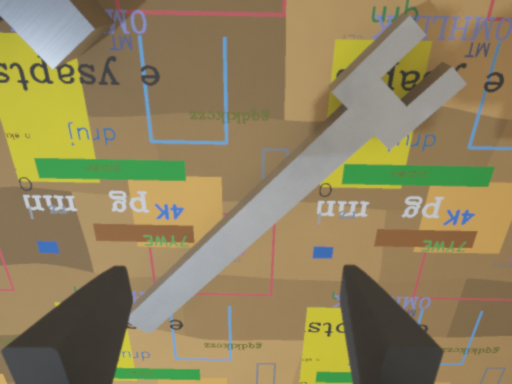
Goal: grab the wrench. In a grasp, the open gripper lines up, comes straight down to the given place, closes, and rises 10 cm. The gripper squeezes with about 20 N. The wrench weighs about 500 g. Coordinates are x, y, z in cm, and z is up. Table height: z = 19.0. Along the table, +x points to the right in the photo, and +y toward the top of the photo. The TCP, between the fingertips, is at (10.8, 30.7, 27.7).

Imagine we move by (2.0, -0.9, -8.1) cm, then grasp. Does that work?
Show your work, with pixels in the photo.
Open fingertips: (209, 199) and (350, 198)
Their height above the table: 0.7 cm
Way in: clear.
The fingers overlap it by 0.5 cm from their tips.
They meet a corner or a slope.
That's too steep for friction to hold.
Answer: No.

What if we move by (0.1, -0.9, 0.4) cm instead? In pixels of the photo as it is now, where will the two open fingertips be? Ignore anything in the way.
(133, 308) and (342, 307)

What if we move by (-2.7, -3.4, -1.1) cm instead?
(87, 326) and (267, 325)

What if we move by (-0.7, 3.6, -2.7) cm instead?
(118, 166) and (321, 164)

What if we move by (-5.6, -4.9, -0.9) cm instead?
(28, 351) and (202, 351)

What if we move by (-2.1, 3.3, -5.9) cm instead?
(111, 142) and (280, 141)

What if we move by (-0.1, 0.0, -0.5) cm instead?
(130, 274) and (335, 273)

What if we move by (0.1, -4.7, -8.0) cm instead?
(181, 254) and (311, 254)
